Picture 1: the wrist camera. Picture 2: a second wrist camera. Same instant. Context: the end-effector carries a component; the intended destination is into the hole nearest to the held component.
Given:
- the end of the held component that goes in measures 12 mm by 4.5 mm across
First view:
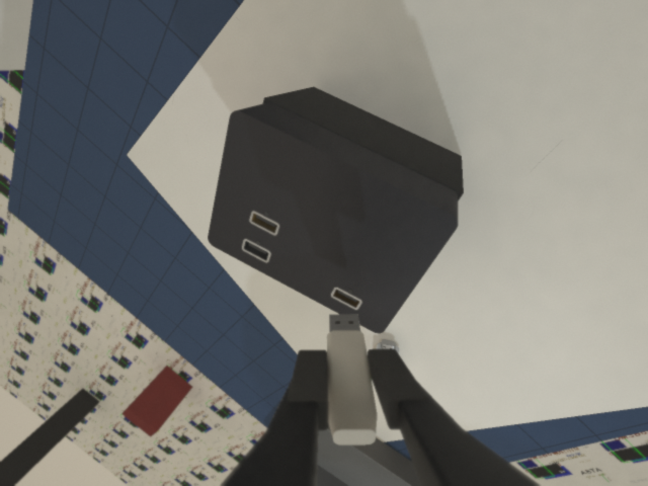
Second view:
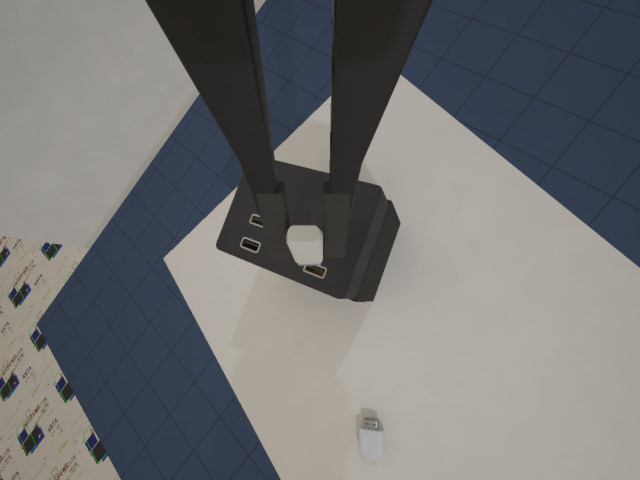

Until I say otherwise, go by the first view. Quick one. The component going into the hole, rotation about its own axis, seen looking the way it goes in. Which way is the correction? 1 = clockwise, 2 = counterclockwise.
1
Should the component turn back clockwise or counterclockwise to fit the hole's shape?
clockwise
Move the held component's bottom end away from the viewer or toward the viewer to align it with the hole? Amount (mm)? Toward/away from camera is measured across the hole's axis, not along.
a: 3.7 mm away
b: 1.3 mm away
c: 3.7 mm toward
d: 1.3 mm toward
a
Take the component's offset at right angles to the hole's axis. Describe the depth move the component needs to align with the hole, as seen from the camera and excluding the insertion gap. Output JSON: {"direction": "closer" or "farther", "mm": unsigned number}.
{"direction": "farther", "mm": 3.7}
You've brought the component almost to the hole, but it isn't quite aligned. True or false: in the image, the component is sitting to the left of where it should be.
False
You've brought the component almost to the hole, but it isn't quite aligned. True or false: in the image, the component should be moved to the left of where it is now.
True
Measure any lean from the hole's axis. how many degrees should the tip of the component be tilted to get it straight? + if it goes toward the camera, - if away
+10°
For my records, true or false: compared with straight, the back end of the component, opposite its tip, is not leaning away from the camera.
True
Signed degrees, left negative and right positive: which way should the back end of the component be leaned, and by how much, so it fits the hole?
-17°
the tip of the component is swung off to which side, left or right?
left
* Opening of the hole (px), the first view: (346, 298)
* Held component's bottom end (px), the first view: (343, 318)
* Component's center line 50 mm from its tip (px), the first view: (353, 429)
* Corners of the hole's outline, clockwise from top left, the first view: (336, 288), (360, 301), (356, 308), (332, 295)
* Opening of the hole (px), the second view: (314, 269)
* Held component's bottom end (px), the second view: (309, 261)
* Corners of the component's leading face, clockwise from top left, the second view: (298, 257), (321, 257), (321, 265), (298, 265)
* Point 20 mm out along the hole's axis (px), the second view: (301, 266)
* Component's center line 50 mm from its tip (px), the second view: (304, 235)
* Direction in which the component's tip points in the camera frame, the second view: [0.00, 0.26, 0.96]
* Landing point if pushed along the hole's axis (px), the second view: (320, 264)
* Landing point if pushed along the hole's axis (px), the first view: (353, 294)
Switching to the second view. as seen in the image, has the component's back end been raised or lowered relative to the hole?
it's been raised.
